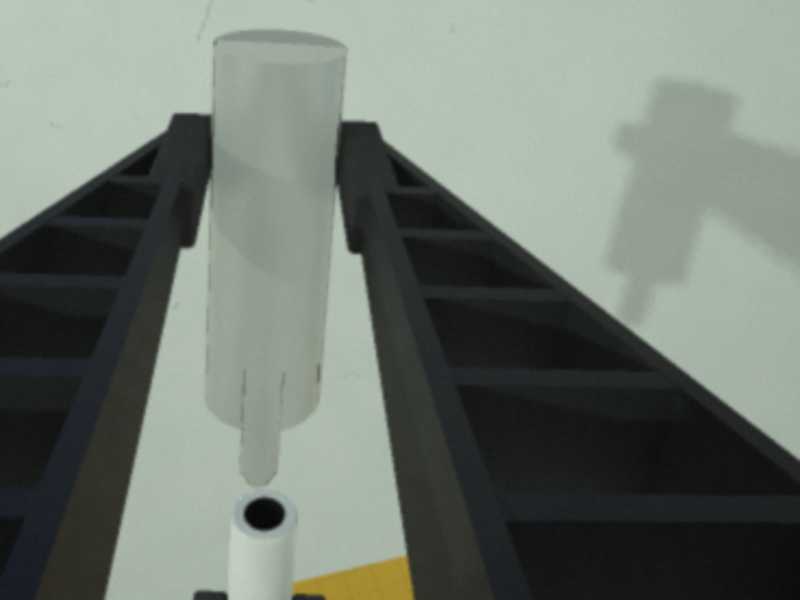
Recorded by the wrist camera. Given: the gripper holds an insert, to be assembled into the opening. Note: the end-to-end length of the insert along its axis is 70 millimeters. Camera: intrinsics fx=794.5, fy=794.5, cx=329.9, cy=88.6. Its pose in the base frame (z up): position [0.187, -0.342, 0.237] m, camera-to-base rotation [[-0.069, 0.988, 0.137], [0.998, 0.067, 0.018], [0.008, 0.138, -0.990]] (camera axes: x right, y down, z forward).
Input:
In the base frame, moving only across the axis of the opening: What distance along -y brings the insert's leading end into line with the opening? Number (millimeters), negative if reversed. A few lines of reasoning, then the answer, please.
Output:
Move right ≈ 1.3 mm, along [-0.01, 1.00, -0.04]
Move to the far side ≈ 1.9 mm, along [-0.17, -0.04, -0.98]
y: 1.3 × 1.0 + 1.9 × -0.04 = 1.2 mm
So: -1.2
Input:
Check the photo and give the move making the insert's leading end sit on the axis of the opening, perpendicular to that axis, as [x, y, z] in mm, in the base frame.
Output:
[-0.3, 1.2, -1.9]
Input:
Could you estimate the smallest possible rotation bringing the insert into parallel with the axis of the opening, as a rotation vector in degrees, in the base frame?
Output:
[0, 0, 0]
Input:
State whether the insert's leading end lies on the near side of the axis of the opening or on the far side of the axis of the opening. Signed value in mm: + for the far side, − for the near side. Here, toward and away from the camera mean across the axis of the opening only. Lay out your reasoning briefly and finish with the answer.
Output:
Tip at (258, 478), opening at (264, 513)
Gap along the axis ≈ 8.9 mm
Pushed straight in, it lands at (255, 523)
Its miss has a component of 9.6 px to the near side
Scale that way ≈ 5.09 px/mm
Offset = 9.6 / 5.09 = 1.9 mm
So: -1.9
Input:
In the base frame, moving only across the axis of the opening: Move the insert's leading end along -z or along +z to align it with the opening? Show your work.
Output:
Move right ≈ 1.3 mm, along [-0.01, 1.00, -0.04]
Move to the far side ≈ 1.9 mm, along [-0.17, -0.04, -0.98]
z: 1.3 × -0.04 + 1.9 × -0.98 = -1.9 mm
So: -z
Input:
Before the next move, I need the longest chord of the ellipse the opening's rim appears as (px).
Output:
42 px
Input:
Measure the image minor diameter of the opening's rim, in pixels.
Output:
34 px
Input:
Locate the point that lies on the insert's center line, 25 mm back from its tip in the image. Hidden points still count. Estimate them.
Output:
(265, 341)
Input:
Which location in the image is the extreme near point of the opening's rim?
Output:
(263, 531)
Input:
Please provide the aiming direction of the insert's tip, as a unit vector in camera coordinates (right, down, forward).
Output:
[-0.07, 0.95, 0.30]
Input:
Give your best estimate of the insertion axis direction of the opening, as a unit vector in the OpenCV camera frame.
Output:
[-0.07, 0.95, 0.30]
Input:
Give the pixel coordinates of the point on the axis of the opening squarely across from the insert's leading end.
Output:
(266, 469)
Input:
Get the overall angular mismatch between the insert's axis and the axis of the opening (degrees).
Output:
0 degrees
